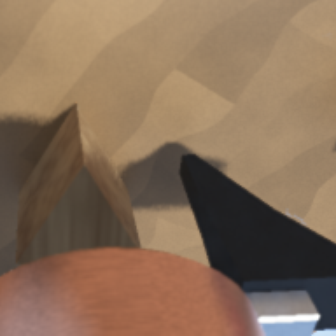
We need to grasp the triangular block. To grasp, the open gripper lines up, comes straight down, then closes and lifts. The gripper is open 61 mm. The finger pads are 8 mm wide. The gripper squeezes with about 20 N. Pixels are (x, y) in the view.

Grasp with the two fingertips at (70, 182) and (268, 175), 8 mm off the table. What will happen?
A finger hits the triangular block on the way in.
